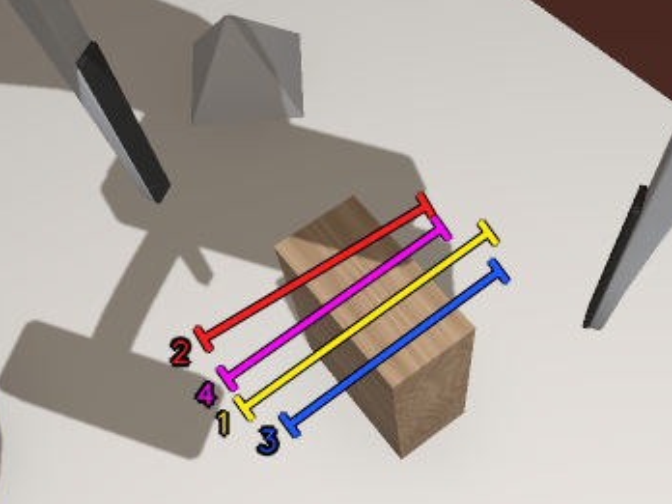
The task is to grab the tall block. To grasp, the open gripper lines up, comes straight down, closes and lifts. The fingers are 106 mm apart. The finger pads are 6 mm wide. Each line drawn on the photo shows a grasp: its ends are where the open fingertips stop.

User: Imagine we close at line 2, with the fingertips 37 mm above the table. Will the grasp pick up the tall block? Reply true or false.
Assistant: false
